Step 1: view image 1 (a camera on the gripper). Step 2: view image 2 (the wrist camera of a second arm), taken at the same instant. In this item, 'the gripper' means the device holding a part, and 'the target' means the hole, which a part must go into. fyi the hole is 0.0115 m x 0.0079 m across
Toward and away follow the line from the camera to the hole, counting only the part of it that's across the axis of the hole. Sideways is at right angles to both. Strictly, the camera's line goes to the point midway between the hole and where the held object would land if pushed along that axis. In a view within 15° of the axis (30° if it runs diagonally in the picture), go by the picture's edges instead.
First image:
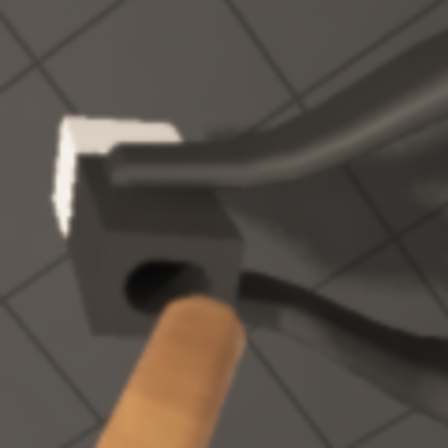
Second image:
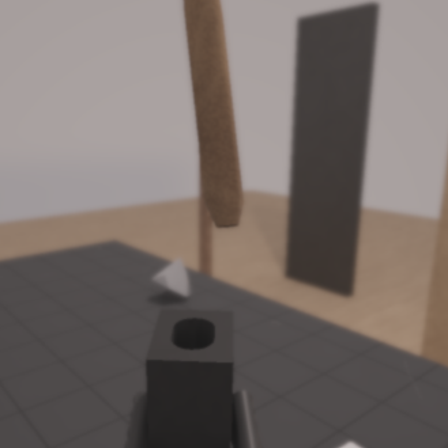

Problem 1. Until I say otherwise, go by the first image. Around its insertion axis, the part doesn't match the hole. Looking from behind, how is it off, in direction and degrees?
Clockwise by 10°

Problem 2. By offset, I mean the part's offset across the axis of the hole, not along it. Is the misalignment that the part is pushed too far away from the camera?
No

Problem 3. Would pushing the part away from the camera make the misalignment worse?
No

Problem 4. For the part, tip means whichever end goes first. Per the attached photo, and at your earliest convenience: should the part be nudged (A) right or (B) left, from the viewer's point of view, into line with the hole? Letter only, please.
B

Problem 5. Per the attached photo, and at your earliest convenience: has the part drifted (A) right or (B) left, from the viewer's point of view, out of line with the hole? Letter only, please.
A

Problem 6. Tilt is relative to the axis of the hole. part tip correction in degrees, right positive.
-23

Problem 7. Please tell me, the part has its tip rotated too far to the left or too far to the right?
Too far to the right.

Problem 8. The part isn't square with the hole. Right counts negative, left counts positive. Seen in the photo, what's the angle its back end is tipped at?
23°
